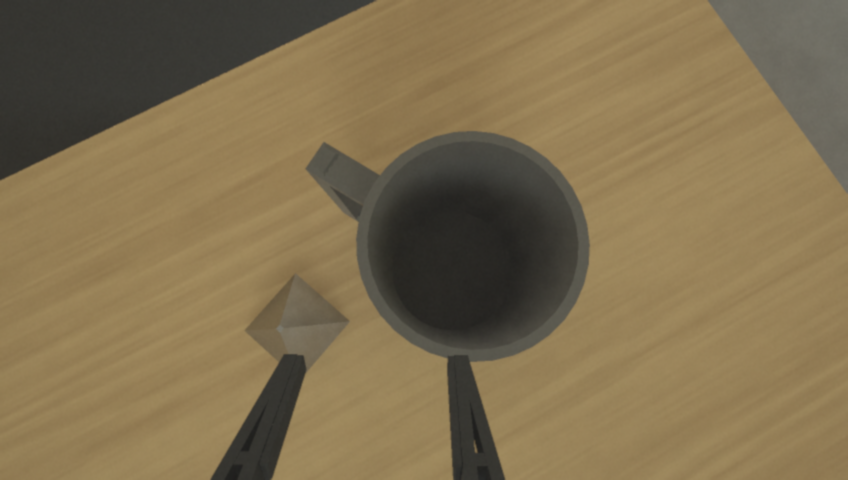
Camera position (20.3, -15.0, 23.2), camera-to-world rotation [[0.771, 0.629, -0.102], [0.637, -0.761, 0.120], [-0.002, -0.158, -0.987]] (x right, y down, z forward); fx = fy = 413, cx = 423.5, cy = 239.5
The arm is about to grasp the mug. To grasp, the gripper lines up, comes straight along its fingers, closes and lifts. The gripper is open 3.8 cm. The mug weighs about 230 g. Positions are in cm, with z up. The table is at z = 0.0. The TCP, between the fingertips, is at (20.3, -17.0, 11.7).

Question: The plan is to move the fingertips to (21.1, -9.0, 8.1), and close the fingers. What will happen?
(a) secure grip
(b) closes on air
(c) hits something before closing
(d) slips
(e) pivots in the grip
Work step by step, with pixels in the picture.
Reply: Open fingertips: (491, 194) and (592, 195)
Their height above the table: 8.1 cm
Way in: clear.
The fingers overlap it by 3.3 cm from their tips.
Width at the pads: 1.2 cm
Once gripped, the pads press on it about 10° from head-on.
Weight: about 230 g
Center of mass: (445, 253)
The pads can hold that.
Answer: a

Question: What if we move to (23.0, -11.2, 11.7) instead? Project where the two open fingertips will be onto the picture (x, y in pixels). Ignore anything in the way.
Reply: (520, 260) and (656, 261)

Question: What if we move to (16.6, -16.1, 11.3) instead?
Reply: (239, 251) and (369, 252)

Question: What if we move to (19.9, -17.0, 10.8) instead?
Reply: (306, 350) and (437, 351)

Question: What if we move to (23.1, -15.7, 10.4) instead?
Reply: (418, 385) and (546, 386)

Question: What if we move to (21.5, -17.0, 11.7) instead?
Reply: (341, 393) and (484, 394)

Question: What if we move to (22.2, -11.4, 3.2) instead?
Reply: (463, 272) and (541, 272)

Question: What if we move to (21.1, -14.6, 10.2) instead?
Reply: (393, 311) and (516, 311)
